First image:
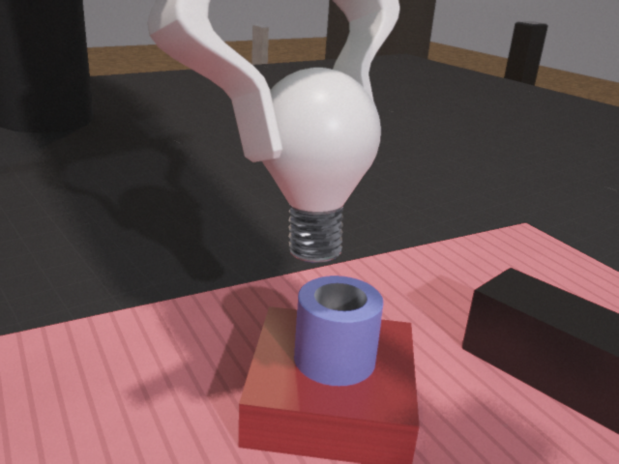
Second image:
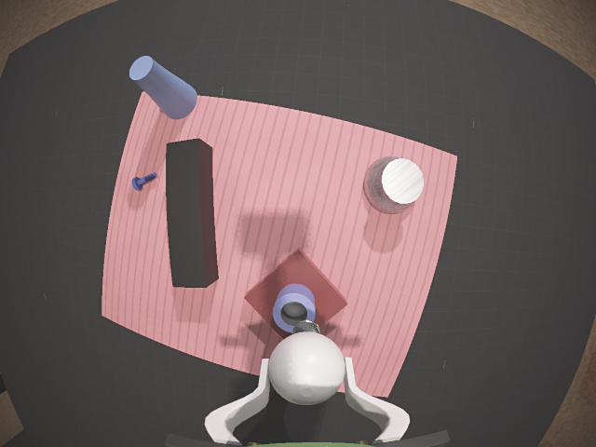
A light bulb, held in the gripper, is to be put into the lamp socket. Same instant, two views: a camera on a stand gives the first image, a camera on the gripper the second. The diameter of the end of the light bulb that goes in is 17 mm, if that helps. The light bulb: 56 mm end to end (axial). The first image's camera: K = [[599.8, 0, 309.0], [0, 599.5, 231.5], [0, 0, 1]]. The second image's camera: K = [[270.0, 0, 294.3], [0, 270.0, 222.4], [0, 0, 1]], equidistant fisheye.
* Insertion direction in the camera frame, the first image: [-0.06, 0.90, 0.44]
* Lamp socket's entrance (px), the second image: [293, 313]
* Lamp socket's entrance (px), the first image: [340, 296]
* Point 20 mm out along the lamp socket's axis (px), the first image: [346, 243]

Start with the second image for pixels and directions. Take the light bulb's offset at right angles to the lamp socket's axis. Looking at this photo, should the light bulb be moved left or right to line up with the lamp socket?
It should be moved left.
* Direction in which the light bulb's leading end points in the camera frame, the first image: [-0.01, 0.92, 0.40]
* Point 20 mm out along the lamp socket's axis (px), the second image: [292, 325]
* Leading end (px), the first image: [315, 251]
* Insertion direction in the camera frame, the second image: [0.04, -0.03, 1.00]
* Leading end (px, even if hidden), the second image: [306, 331]

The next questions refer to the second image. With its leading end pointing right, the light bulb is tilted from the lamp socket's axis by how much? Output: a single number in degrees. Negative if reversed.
-1
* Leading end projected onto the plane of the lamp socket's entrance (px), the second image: [306, 321]

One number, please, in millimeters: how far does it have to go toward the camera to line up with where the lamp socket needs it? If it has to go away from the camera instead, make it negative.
+4.8 mm

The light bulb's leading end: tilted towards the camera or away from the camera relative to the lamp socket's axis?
Towards

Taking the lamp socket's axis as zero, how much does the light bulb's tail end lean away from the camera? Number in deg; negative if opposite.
4
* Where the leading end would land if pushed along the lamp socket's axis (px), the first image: [311, 297]
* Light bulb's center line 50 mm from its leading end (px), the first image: [318, 92]
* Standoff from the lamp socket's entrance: 17.2 mm
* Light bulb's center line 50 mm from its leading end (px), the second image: [306, 383]

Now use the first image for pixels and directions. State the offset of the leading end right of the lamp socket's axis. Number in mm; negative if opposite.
-9.5

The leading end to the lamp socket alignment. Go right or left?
Right
